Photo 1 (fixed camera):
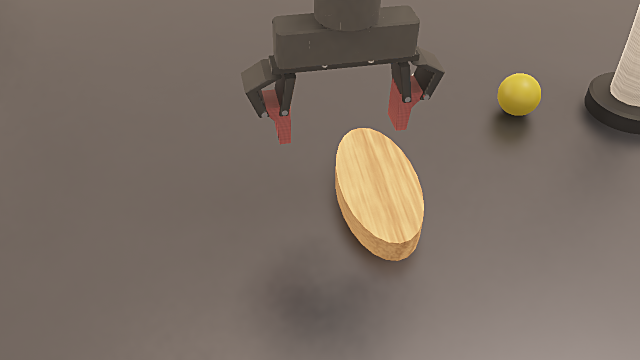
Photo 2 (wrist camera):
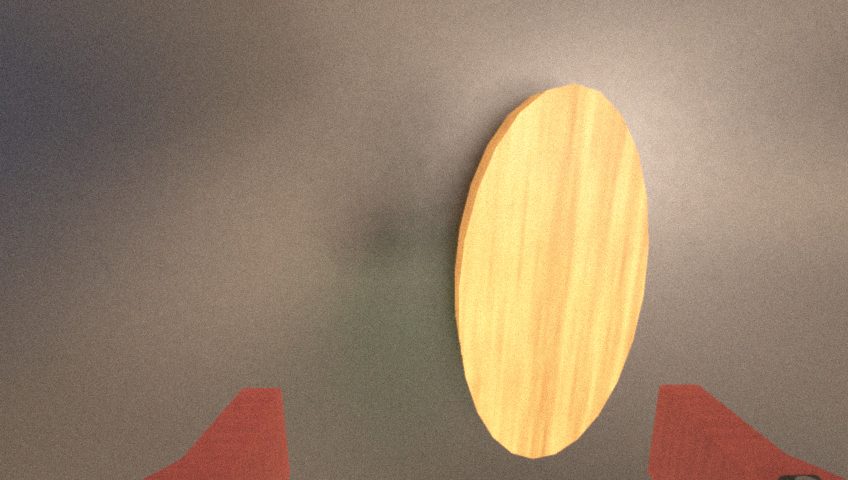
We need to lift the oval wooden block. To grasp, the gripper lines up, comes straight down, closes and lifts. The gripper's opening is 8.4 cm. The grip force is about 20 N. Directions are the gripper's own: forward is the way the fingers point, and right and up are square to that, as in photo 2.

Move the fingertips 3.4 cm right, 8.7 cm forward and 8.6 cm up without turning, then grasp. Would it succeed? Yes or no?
No

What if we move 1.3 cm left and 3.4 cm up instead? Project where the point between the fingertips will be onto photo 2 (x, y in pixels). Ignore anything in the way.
(410, 291)

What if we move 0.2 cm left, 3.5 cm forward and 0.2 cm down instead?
(452, 361)

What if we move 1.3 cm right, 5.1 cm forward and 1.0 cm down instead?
(491, 356)

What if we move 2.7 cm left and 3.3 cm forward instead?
(367, 358)

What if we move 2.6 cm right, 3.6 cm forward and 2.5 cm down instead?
(536, 420)

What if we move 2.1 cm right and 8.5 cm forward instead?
(496, 294)
